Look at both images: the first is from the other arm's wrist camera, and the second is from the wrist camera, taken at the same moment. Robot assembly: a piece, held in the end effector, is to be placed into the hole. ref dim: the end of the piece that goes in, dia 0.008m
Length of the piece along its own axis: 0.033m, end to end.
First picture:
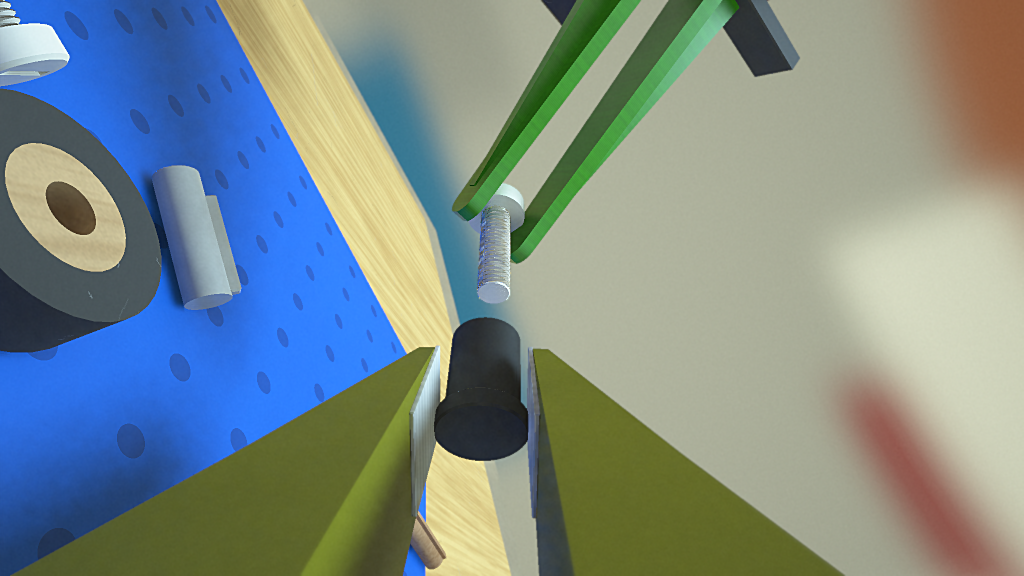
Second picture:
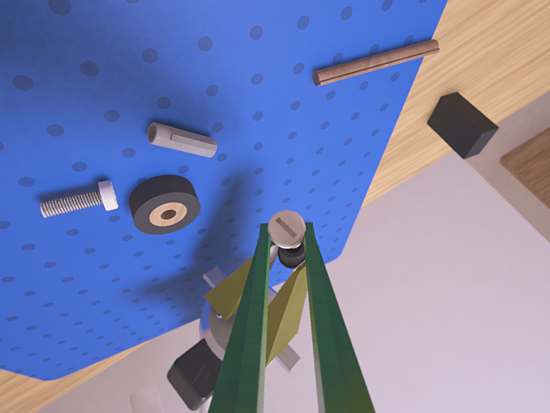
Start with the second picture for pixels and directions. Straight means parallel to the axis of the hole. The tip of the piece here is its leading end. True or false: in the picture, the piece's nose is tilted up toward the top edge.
True

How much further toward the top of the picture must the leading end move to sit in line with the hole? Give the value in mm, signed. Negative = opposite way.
1.3

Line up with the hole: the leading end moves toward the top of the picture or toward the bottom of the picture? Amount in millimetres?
up, 1.3 mm
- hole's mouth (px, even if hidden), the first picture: (486, 340)
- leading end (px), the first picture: (493, 293)
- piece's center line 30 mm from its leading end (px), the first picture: (496, 209)
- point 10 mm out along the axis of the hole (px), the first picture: (488, 309)
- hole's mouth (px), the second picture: (292, 244)
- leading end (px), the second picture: (293, 240)
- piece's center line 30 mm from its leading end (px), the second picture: (286, 228)
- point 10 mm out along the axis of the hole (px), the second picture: (293, 240)
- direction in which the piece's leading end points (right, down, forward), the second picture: [0.14, 0.25, 0.96]
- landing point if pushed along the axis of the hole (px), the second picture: (293, 247)
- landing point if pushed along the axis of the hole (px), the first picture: (491, 338)
